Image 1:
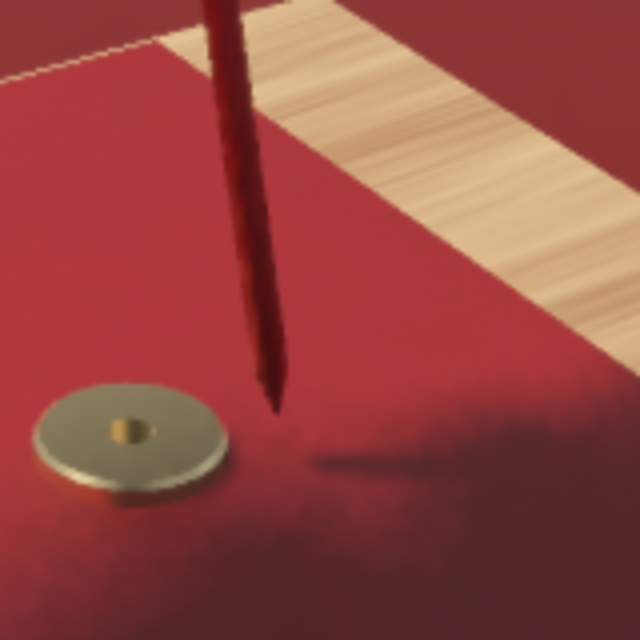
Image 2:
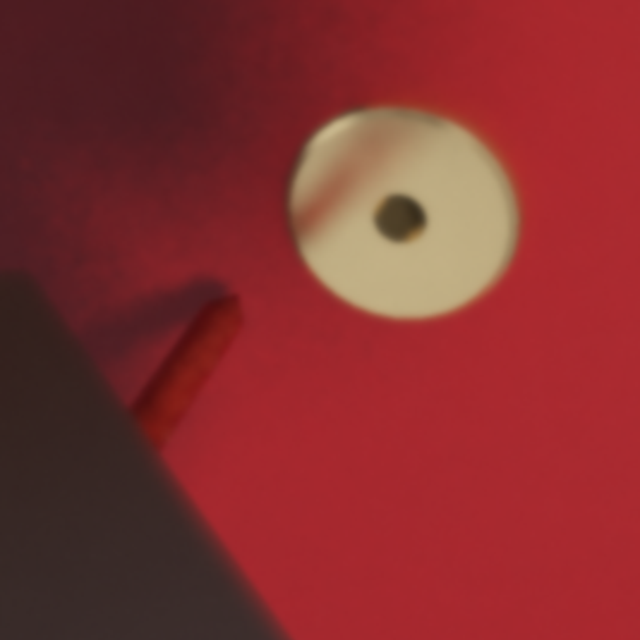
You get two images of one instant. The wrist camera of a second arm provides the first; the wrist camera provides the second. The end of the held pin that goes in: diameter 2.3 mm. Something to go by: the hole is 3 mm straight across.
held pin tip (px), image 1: [276, 413]
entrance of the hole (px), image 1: [130, 431]
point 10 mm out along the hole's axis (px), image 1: [132, 298]
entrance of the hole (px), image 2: [400, 218]
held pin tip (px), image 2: [236, 296]
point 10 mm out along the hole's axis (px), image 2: [343, 296]
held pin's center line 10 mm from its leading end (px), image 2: [188, 366]
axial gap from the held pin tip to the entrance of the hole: 2.0 mm
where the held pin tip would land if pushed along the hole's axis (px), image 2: [249, 280]
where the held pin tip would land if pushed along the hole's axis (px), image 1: [275, 440]
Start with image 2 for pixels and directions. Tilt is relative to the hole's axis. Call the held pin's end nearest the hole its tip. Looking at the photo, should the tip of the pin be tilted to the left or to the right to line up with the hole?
To the right.
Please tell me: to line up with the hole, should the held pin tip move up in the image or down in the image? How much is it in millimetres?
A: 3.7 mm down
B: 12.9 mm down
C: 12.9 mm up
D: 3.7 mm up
D
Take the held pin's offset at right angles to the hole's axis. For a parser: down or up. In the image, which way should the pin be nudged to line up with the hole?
up
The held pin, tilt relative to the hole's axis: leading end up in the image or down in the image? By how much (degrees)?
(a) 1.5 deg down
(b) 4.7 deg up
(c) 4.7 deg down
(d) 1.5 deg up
c
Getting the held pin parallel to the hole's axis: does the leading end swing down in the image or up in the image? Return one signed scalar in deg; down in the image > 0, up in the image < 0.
-4.7
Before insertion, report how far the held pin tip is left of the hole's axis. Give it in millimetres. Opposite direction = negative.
8.6
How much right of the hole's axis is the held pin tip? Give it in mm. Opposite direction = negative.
-8.6
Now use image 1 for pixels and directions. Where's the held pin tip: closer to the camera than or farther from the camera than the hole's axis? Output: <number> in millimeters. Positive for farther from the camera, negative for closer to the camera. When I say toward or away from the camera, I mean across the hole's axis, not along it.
-0.5
